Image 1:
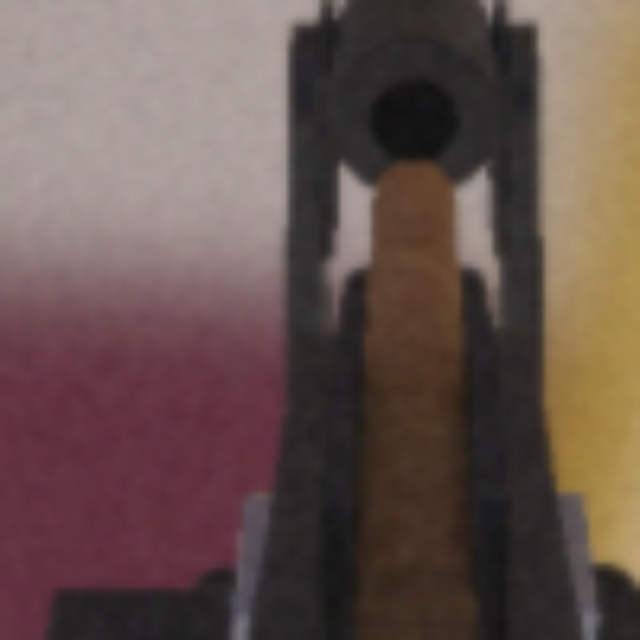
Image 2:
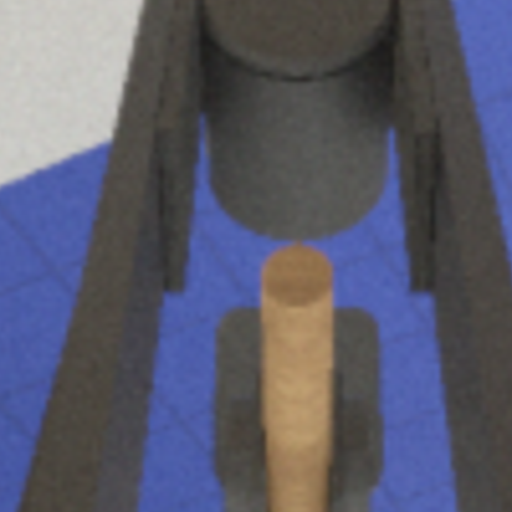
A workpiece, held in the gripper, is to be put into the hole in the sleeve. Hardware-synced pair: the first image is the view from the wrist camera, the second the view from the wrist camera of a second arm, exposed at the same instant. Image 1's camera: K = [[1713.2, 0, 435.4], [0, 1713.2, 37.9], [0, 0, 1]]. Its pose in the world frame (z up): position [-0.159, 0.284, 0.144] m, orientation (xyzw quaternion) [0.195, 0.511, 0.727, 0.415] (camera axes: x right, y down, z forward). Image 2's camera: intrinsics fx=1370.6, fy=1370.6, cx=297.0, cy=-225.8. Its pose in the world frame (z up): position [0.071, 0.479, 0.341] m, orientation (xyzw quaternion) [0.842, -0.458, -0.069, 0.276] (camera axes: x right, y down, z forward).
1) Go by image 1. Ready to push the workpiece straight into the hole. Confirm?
Yes. It's lined up and straight, so slide it straight in.
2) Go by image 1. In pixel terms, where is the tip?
(414, 199)
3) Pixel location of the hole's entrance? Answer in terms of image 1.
(414, 121)
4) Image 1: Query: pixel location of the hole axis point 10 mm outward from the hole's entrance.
(414, 158)
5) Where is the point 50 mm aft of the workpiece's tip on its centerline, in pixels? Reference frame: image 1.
(415, 487)
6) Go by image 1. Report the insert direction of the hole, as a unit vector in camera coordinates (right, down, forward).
[-0.01, -0.37, 0.93]
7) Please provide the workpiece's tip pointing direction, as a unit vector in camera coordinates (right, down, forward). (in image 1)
[-0.01, -0.37, 0.93]
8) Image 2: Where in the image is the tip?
(297, 275)
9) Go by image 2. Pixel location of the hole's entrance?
(297, 167)
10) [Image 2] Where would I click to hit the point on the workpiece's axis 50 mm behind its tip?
(297, 490)
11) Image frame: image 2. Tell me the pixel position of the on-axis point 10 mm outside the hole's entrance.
(297, 223)
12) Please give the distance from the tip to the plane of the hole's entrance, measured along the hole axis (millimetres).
19.9 mm
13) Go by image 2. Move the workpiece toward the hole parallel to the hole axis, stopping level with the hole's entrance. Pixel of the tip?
(297, 167)
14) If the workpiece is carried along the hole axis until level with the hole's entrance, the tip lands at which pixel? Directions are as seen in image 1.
(414, 121)
